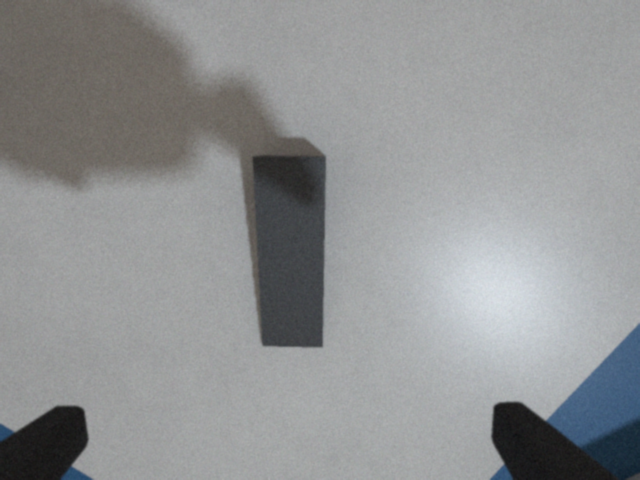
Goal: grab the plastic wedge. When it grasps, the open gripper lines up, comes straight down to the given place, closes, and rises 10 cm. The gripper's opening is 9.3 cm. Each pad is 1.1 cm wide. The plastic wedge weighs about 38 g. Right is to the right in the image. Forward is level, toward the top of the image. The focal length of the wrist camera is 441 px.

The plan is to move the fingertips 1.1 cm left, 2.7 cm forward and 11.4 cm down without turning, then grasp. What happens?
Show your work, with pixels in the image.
Open fingertips: [186, 223] and [384, 219]
Their height above the table: 1.3 cm
Way in: clear.
The fingers overlap it by 0.6 cm from their tips.
Width at the pads: 3.1 cm
Once gripped, the pads press on it head-on.
Weight: about 38 g
Center of mass: [291, 232], 0.7 cm horizontally from the middle of where it's gripped
The pads can hold that.
Answer: It's held firmly, and lifts cleanly.
